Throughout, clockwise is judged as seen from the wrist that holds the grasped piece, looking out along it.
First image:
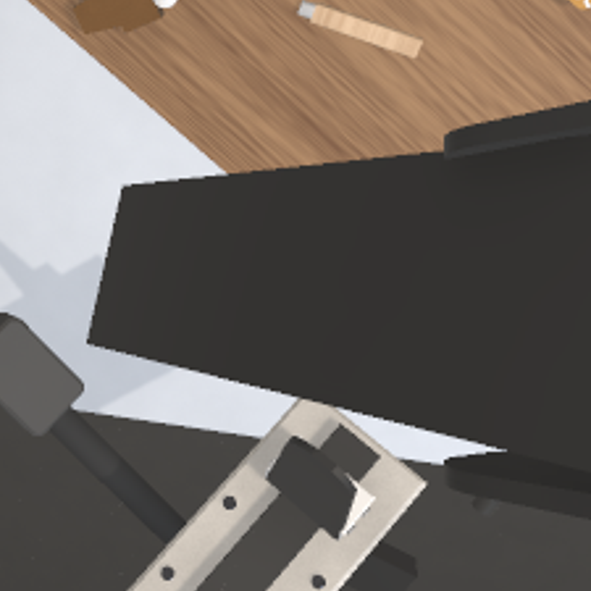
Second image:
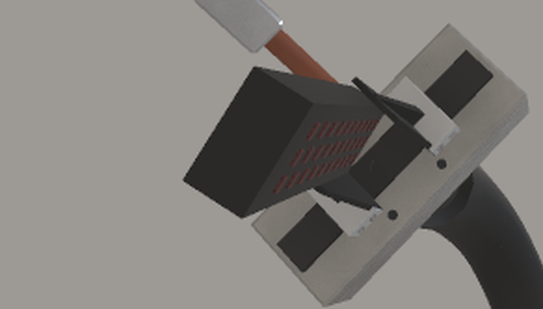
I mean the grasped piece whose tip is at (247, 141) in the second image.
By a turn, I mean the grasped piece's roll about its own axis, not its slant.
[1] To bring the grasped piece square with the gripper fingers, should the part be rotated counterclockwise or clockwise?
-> counterclockwise
